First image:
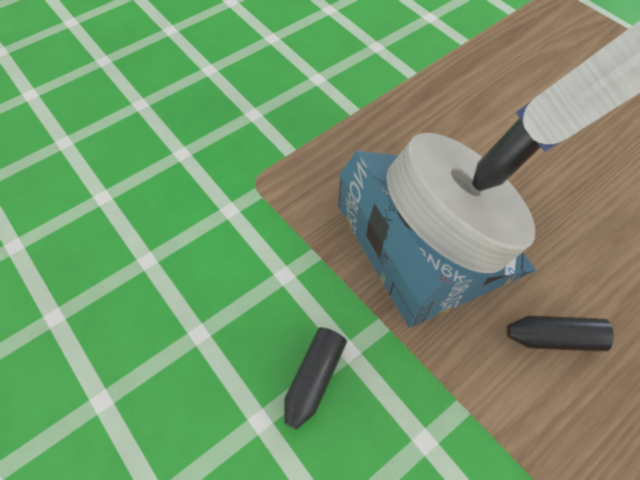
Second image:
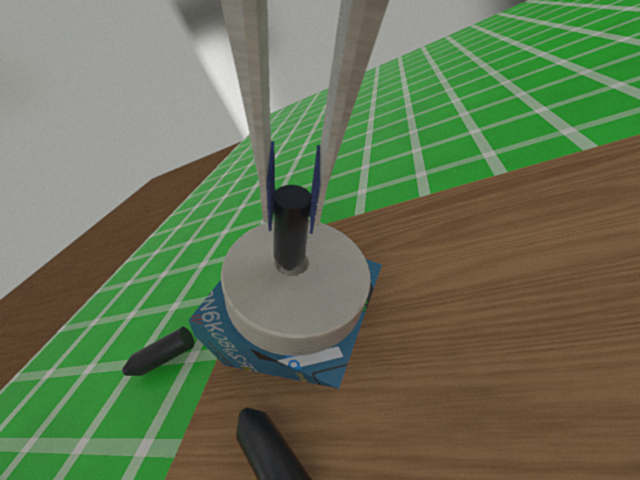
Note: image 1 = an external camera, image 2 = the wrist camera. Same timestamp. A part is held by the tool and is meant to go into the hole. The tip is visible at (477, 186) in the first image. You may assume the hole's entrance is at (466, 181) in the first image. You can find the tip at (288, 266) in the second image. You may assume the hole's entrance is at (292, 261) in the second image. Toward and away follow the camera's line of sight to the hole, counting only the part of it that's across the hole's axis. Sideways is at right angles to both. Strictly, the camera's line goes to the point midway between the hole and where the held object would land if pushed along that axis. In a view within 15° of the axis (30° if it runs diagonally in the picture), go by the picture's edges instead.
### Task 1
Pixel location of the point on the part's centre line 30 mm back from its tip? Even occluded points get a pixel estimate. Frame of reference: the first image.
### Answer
(518, 144)

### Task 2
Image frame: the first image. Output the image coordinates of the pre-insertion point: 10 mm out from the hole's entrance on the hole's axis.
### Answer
(479, 168)

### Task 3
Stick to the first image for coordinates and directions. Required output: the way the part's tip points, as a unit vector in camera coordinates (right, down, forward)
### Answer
[-0.48, 0.62, 0.62]

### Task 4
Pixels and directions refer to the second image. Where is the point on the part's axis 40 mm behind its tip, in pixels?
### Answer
(291, 212)

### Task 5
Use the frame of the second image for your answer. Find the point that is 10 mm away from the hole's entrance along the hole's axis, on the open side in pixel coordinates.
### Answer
(292, 249)

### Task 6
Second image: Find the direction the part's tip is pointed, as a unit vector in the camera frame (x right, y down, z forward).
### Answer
[-0.11, 0.69, 0.72]

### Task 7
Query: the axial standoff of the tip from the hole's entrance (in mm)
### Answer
2.7 mm

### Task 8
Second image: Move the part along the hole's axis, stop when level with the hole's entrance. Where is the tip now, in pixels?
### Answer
(288, 269)

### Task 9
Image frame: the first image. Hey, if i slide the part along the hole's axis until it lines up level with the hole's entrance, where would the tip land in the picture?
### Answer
(473, 190)

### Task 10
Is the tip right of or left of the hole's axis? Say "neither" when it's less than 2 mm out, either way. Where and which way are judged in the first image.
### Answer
right

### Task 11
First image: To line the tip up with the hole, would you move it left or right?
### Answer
left

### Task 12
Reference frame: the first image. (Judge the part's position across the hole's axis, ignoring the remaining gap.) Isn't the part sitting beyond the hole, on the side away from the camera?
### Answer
No

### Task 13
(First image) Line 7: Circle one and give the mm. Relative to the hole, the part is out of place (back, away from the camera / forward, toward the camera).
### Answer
Forward, toward the camera, 2.0 mm
